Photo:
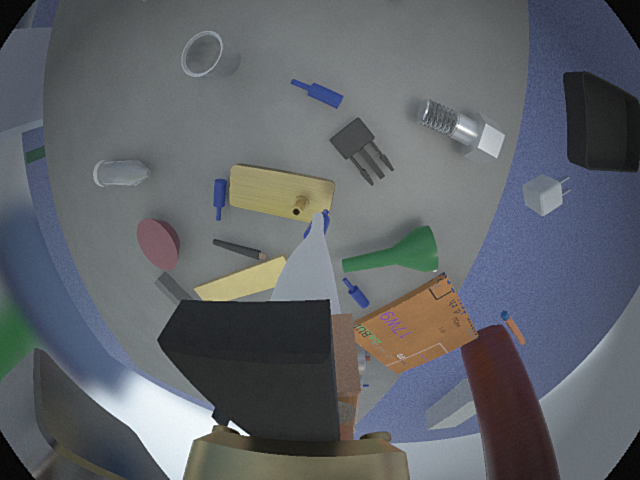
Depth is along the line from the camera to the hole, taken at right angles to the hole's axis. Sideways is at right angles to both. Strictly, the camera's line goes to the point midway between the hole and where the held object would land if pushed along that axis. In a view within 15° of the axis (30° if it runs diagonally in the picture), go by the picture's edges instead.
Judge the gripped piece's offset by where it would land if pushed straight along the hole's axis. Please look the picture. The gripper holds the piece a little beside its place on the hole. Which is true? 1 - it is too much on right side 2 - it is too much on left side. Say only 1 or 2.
1
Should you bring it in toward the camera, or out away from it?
Out away from it
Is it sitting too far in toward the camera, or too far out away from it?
Too far in toward the camera
